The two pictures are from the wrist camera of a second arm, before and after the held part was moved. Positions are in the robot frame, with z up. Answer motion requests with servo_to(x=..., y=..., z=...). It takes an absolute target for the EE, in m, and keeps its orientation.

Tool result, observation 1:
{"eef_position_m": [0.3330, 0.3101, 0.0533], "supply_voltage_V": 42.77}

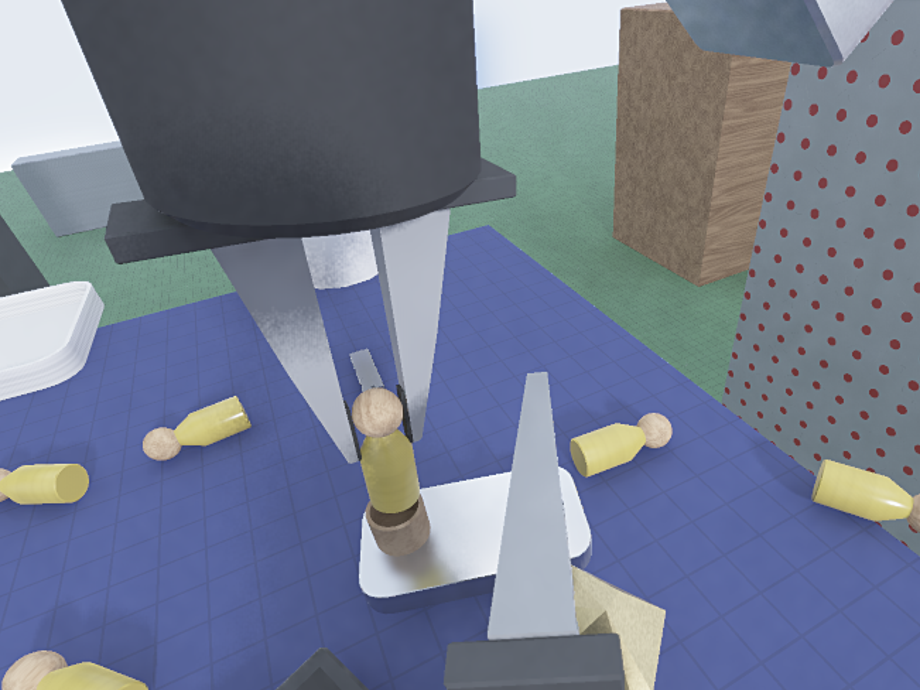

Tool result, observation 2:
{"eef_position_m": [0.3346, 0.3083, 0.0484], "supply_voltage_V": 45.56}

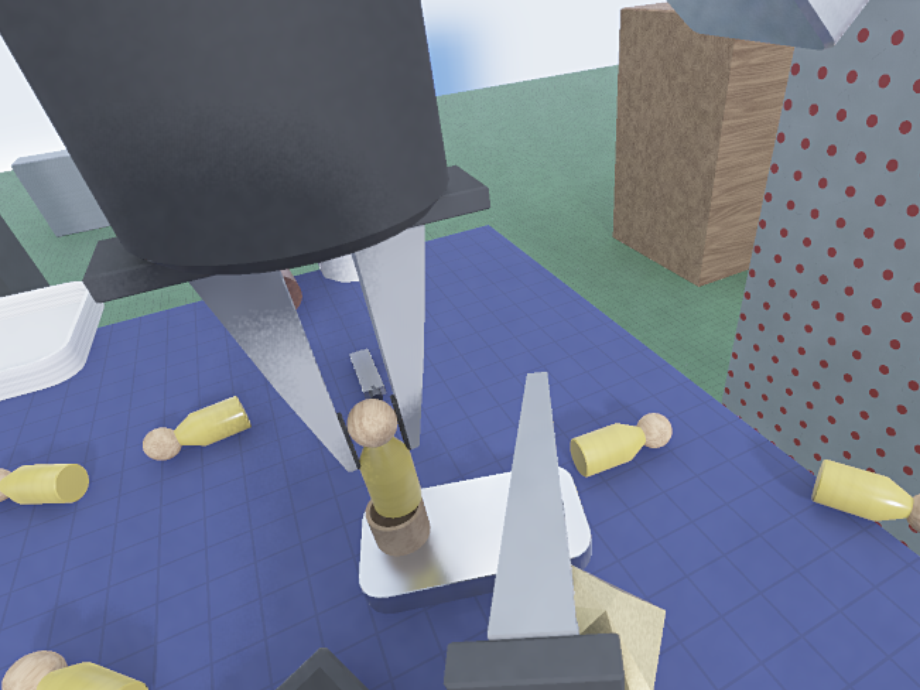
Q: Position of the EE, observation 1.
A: [0.3330, 0.3101, 0.0533]
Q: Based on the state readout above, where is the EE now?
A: [0.3346, 0.3083, 0.0484]
